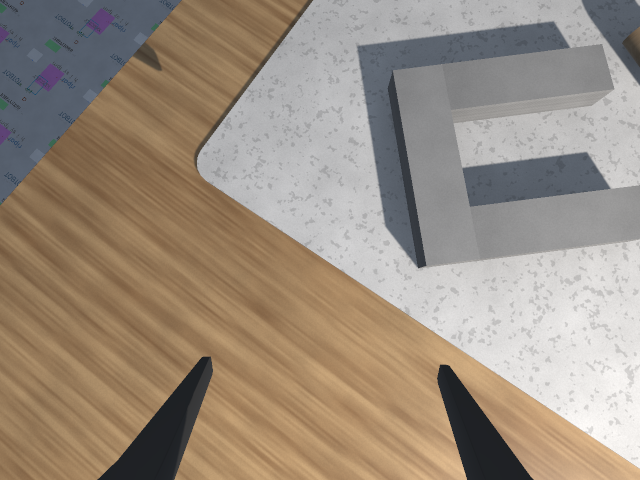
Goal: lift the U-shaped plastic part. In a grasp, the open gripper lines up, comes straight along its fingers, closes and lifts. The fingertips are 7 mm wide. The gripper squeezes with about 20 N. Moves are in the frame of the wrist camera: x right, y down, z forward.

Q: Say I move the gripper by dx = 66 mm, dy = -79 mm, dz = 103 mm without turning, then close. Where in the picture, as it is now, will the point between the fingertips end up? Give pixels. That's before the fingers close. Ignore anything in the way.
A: [440, 164]

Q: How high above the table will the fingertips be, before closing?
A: 15 mm

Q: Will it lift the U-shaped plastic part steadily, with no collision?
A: Yes

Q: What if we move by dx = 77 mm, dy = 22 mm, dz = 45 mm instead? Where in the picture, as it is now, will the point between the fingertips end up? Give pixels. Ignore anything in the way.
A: [512, 383]
